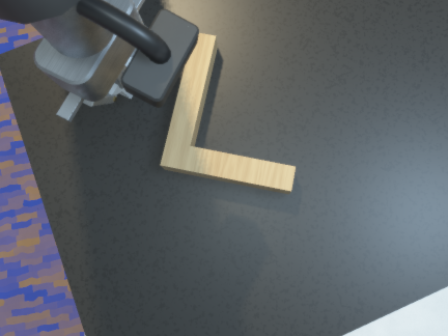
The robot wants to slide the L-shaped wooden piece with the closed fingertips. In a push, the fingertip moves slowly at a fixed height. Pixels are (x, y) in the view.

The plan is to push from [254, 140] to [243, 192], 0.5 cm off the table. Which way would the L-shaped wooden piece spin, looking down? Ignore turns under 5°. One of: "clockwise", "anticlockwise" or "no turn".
clockwise

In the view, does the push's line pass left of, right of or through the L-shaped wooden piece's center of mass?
Right of it

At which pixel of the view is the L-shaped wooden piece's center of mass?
[211, 130]

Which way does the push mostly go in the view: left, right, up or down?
down
